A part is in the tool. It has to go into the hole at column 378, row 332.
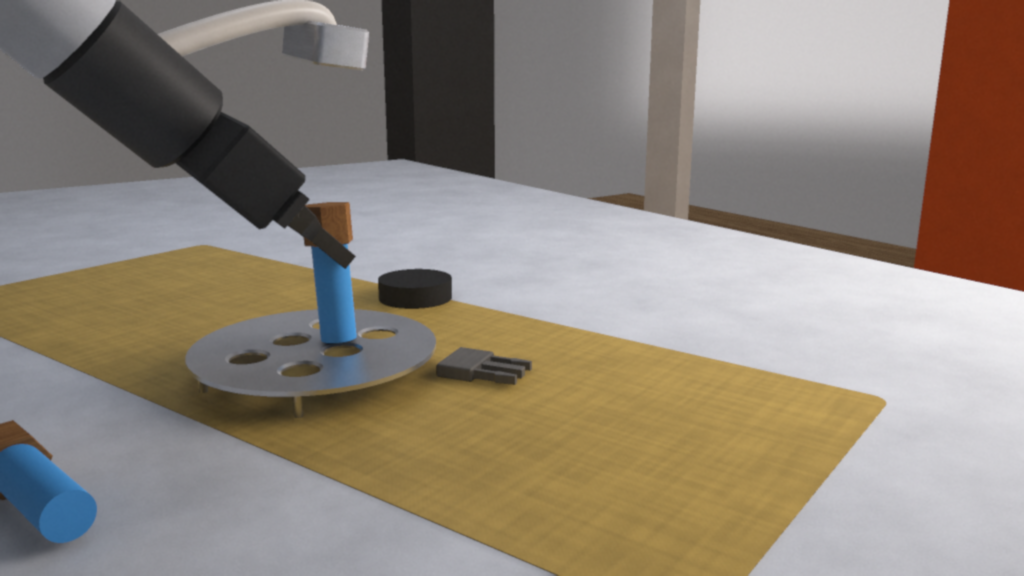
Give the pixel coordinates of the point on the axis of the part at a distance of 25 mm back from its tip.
[334, 298]
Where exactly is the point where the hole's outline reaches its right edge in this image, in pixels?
[395, 331]
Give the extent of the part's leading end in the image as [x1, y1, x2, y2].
[320, 333, 356, 343]
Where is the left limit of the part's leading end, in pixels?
[320, 340]
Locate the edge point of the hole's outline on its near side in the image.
[378, 338]
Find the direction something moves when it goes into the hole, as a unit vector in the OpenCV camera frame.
[0.00, 0.96, 0.27]
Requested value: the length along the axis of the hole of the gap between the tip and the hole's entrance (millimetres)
1.6
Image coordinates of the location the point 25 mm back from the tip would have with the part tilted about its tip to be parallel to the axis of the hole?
[336, 298]
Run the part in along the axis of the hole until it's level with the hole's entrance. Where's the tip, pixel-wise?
[338, 340]
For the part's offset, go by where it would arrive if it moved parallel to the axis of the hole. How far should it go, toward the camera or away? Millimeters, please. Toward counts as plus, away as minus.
-11.5 mm
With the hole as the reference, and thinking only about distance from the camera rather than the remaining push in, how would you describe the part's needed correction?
Further from the camera
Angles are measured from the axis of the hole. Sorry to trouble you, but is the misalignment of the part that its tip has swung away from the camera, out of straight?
No
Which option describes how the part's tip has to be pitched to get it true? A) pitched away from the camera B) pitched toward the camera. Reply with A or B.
A
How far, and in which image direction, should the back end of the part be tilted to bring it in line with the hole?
2.5° to the right
